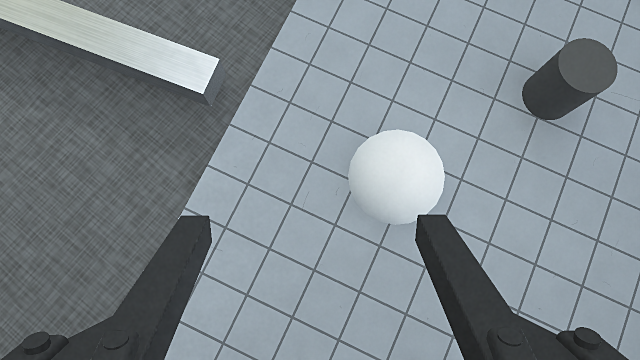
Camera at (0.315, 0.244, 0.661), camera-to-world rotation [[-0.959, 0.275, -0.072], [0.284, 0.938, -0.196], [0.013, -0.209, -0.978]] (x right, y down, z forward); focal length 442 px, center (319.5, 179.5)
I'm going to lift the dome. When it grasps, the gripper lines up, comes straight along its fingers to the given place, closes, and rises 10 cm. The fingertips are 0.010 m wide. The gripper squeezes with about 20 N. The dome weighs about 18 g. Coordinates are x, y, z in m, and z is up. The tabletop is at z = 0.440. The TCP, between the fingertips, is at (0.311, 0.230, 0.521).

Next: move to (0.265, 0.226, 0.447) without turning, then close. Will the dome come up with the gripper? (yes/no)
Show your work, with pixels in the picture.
Open fingertips: (334, 210) and (467, 209)
Their height above the table: 0.007 m
Way in: clear.
The fingers overlap it by 0.007 m from their tips.
They meet a corner or a slope.
That's too steep for friction to hold.
Answer: no
